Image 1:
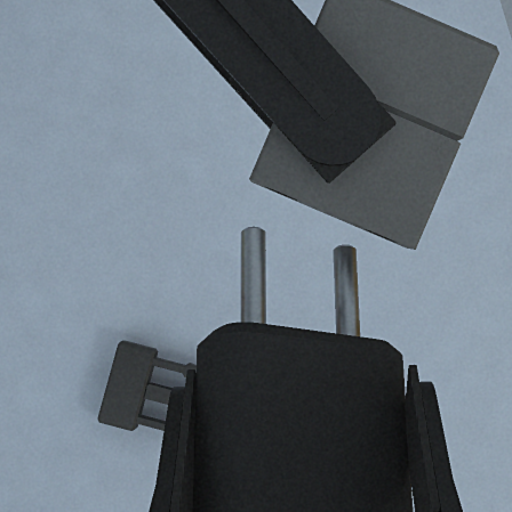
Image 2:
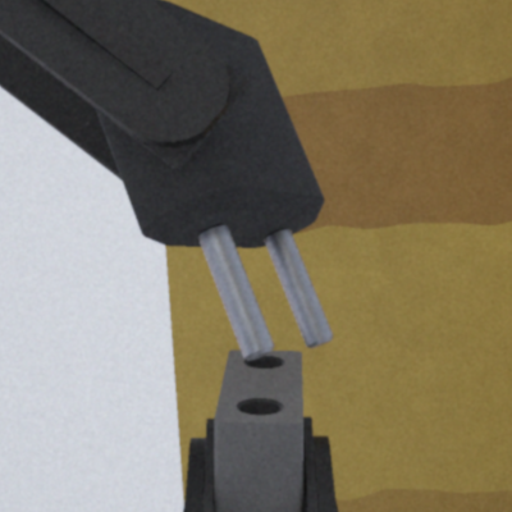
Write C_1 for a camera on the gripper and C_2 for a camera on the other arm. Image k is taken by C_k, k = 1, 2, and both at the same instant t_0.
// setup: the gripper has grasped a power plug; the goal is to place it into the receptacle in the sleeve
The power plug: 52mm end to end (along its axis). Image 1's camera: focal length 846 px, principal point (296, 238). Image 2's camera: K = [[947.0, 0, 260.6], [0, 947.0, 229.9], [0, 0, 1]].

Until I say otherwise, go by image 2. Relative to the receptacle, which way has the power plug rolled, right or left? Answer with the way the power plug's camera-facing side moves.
left

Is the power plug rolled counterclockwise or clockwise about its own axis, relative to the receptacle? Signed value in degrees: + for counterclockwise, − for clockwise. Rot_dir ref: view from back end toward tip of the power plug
-24

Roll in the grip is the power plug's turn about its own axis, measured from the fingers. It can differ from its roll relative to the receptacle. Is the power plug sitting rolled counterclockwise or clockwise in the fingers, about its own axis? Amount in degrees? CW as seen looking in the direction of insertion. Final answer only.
30° clockwise

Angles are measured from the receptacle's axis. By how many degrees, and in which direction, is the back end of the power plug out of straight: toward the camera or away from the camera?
24°, away from the camera

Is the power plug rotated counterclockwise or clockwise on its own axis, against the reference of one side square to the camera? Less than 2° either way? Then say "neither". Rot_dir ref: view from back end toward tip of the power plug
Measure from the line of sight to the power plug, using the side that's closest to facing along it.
clockwise

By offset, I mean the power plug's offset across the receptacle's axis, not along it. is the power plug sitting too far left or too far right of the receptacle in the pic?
too far right

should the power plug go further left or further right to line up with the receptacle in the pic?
further left

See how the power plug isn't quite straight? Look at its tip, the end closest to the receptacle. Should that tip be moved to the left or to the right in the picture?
Left

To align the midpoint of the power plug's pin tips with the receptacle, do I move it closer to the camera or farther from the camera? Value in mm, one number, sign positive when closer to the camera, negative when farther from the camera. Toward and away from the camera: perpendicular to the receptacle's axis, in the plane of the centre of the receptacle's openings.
-3
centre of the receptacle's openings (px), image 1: (330, 214)
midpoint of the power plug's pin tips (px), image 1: (300, 239)
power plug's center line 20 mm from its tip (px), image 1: (302, 347)
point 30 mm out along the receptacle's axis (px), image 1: (263, 371)
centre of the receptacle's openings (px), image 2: (262, 382)
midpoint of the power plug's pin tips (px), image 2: (293, 349)
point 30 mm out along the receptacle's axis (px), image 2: (263, 178)
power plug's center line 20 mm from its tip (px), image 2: (242, 221)
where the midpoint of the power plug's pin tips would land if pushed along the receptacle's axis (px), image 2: (292, 390)
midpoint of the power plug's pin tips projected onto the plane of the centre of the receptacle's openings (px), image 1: (313, 208)
